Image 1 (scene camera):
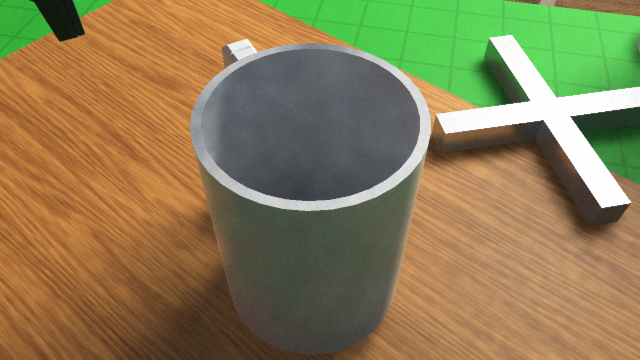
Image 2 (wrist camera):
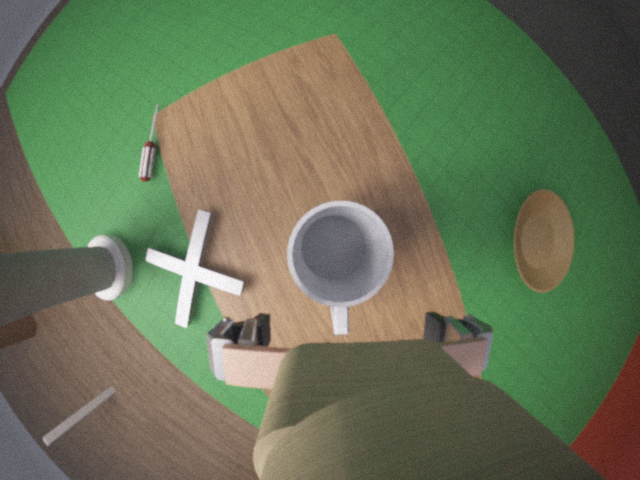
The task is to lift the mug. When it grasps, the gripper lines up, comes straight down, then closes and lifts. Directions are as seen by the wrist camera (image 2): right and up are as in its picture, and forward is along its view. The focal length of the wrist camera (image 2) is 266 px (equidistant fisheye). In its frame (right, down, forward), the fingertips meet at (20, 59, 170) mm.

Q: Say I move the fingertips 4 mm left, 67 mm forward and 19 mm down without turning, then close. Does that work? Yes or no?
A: Yes
